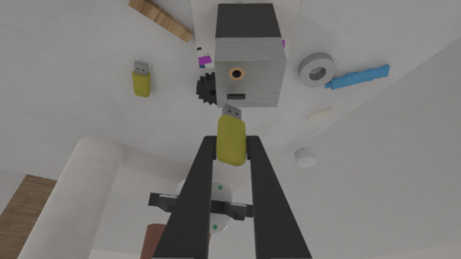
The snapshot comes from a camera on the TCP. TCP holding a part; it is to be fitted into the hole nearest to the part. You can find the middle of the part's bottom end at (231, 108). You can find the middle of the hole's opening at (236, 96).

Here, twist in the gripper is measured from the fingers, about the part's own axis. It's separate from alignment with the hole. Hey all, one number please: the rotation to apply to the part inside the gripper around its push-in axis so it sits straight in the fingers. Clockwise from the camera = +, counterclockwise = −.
-30°
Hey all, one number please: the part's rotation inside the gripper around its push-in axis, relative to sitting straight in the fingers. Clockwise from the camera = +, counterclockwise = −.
30°
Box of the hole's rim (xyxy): [226, 93, 245, 99]
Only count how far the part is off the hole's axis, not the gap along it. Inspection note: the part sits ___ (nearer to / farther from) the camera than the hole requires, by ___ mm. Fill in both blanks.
Farther from, 3.2 mm
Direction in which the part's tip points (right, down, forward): [0.01, -0.79, 0.62]
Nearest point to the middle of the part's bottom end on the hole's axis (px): (236, 104)
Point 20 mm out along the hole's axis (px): (236, 118)
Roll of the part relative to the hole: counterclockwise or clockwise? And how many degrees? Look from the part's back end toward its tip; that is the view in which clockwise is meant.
Clockwise, 30°
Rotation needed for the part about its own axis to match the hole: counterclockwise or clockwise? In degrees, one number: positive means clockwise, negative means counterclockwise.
-30
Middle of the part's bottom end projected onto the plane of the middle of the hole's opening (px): (231, 100)
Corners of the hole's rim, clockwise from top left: (226, 93), (245, 93), (245, 99), (226, 99)
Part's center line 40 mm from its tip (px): (231, 160)
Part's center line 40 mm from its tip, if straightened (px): (231, 160)
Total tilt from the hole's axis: 0°
